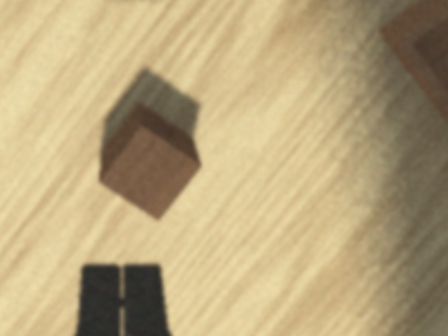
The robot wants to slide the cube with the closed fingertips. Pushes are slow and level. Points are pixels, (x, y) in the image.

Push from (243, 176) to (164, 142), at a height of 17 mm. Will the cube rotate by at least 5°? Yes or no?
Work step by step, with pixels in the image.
In the image, it goes mostly left.
The center of mass is at (148, 159). Projected to the push's height, it's at (149, 165).
The push's line passes above the center of mass.
Pushing left, above the center of mass, turns it counterclockwise.
Answer: Yes
